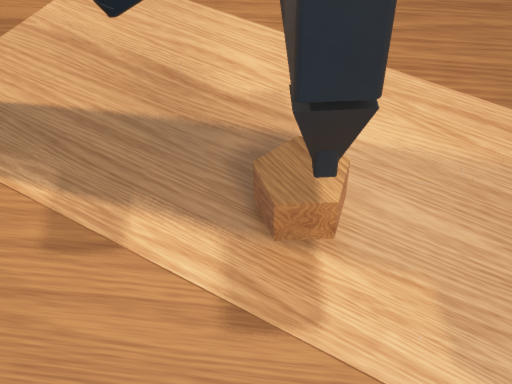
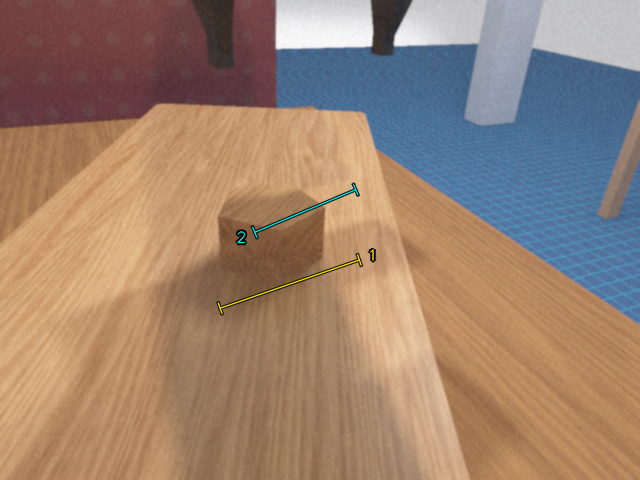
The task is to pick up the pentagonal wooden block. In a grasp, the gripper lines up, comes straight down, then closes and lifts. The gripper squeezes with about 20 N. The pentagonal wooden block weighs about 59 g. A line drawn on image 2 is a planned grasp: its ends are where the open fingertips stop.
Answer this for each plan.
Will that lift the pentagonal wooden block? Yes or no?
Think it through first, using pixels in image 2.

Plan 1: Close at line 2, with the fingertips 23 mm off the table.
Open fingertips: (254, 232) and (355, 189)
Way in: a finger hits the pentagonal wooden block at (248, 219).
Answer: No
